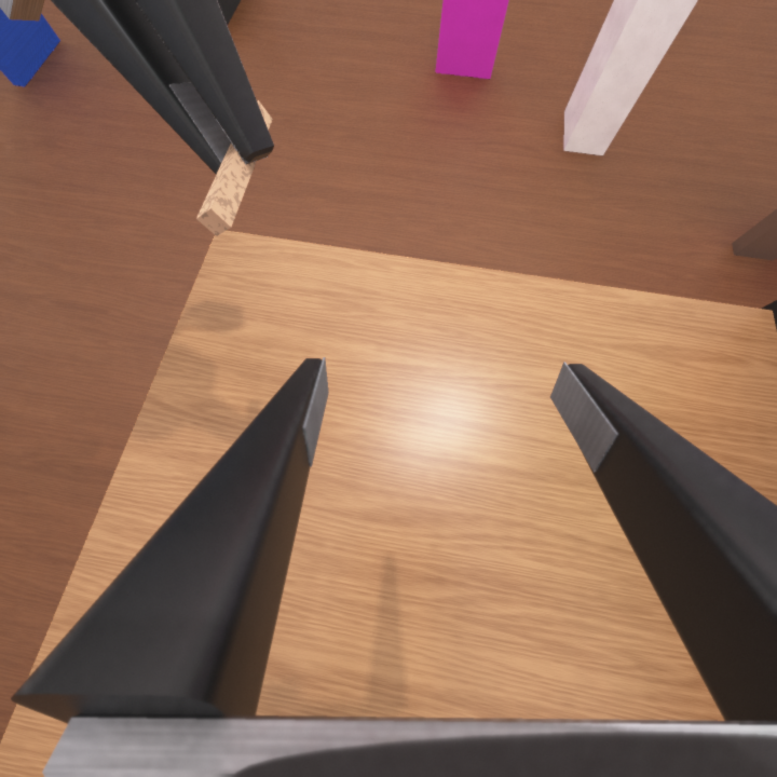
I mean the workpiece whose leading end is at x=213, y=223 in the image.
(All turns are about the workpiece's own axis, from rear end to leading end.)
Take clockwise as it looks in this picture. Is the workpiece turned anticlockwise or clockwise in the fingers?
clockwise
